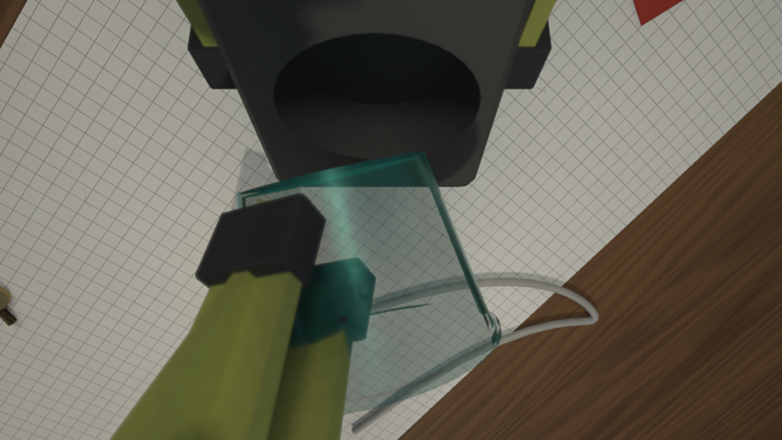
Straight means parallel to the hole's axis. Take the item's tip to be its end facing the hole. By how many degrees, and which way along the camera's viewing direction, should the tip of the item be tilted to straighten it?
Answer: 27° away from the camera

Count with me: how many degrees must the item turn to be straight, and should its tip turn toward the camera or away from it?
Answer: 27 degrees, away from the camera.

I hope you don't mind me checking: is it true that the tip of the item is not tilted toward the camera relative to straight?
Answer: No

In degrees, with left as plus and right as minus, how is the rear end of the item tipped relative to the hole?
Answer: -15°

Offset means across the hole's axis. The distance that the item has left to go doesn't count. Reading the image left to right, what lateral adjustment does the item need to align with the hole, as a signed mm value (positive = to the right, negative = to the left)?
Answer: +10.1 mm

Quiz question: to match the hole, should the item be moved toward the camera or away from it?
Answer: Toward it

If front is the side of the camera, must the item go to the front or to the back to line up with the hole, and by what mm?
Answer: To the front, 9.7 mm.

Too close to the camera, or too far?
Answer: Too far.
